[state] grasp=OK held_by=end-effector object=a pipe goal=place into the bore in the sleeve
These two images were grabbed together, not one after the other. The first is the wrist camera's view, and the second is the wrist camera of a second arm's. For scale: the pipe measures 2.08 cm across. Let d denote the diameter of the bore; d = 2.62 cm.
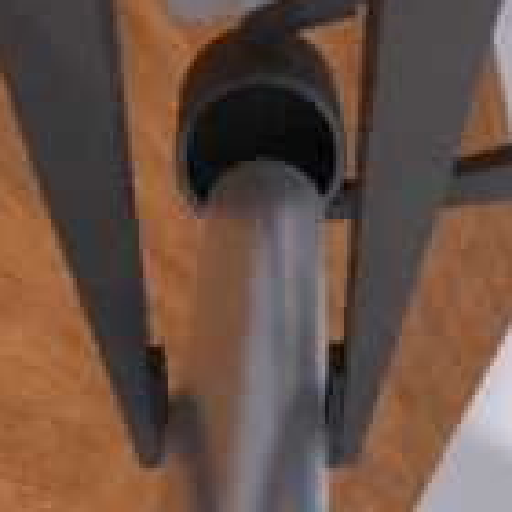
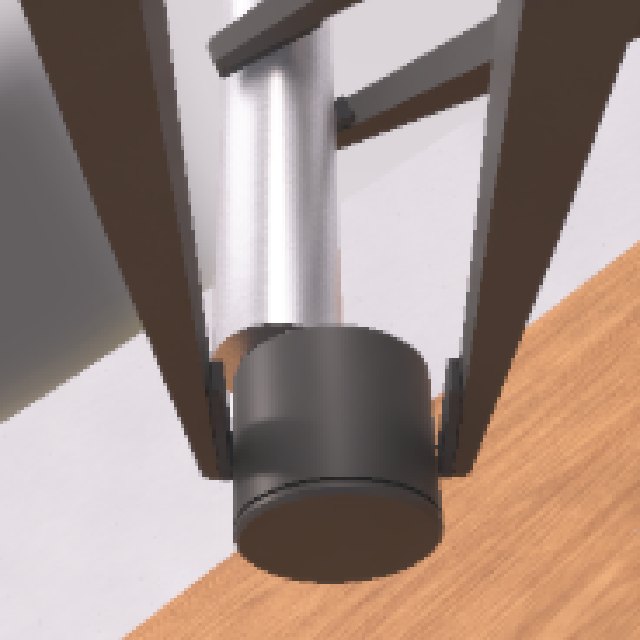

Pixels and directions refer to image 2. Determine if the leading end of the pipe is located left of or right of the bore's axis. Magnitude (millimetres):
left, 8 mm
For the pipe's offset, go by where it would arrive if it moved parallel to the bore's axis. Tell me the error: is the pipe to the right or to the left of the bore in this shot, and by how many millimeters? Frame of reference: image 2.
To the left, 8 millimeters
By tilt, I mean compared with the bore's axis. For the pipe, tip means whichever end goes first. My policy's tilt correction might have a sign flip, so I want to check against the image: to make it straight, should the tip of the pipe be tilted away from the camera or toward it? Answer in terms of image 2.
The tip should be tilted away from the camera.
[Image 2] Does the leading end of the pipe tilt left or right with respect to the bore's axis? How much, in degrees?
left, 0.9°
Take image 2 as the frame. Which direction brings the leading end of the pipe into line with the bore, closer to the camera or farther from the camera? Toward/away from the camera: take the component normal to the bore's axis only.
closer
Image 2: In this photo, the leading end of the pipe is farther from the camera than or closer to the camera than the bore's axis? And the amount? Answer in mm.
farther, 2 mm
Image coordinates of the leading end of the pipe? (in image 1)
x=263, y=217
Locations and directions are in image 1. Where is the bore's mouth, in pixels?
x=260, y=160
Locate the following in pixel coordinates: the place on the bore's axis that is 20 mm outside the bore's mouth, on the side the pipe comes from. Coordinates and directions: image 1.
x=263, y=207
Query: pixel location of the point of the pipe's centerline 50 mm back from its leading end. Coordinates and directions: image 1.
x=251, y=365
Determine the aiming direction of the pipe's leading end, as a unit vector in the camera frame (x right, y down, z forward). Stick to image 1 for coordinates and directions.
[0.08, -0.61, 0.79]
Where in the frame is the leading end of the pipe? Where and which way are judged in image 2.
x=278, y=366
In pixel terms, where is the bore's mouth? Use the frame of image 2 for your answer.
x=331, y=382
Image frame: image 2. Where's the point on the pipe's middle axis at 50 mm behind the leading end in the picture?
x=277, y=143
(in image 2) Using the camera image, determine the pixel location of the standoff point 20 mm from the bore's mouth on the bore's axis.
x=326, y=279
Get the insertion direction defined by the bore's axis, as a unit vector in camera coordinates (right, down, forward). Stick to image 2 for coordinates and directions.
[0.04, 0.88, -0.46]
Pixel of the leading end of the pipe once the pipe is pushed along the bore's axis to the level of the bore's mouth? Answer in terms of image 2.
x=278, y=391
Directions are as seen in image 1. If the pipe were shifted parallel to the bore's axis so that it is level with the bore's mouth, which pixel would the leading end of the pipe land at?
x=263, y=206
